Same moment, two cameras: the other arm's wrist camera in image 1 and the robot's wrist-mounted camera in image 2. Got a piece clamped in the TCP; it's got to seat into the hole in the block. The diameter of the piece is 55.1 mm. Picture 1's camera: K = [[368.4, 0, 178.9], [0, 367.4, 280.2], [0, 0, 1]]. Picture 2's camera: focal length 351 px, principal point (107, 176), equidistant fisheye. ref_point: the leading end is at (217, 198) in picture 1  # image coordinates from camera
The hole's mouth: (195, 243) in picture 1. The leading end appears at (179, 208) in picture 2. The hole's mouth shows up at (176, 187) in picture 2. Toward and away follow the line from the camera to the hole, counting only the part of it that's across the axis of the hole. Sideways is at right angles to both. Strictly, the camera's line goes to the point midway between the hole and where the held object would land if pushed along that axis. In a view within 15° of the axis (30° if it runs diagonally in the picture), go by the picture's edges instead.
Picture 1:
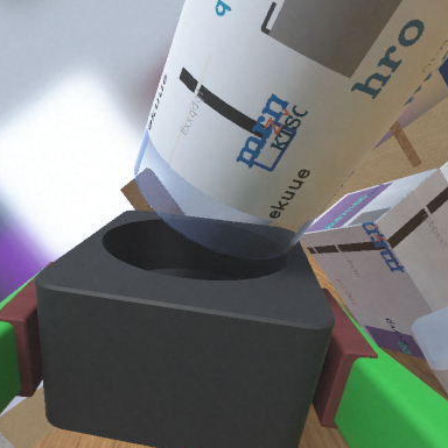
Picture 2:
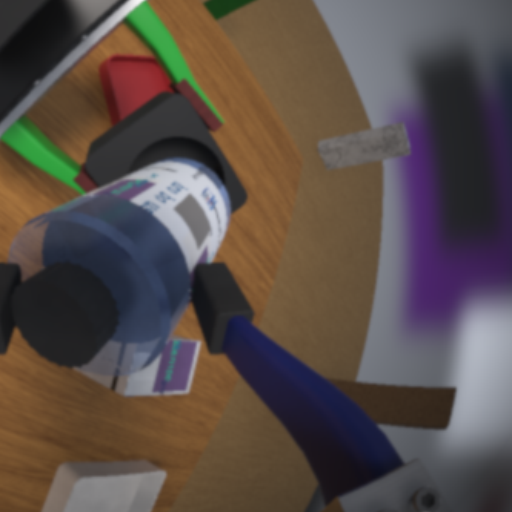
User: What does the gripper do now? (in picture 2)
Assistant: Tilt the piece's back end 21° right and 18° to the far side, pivoting on its leading end. Shift the piece 4.1 mm right and 6.6 mm to the near side. Then guide it straight in.
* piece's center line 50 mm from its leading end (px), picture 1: (313, 20)
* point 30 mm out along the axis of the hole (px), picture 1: (206, 141)
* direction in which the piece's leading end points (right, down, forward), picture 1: [-0.35, 0.63, 0.69]
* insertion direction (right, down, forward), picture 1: [-0.08, 0.91, 0.40]
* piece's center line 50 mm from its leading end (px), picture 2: (145, 241)
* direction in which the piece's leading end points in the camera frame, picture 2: [0.46, -0.19, 0.87]
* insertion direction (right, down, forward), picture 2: [0.00, -0.28, 0.96]
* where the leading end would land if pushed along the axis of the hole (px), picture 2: (175, 200)
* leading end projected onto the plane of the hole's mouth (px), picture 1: (212, 239)
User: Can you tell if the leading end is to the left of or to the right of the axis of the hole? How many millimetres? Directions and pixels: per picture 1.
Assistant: right, 5.2 mm
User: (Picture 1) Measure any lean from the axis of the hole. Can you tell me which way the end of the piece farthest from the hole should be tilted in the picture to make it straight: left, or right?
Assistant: Left
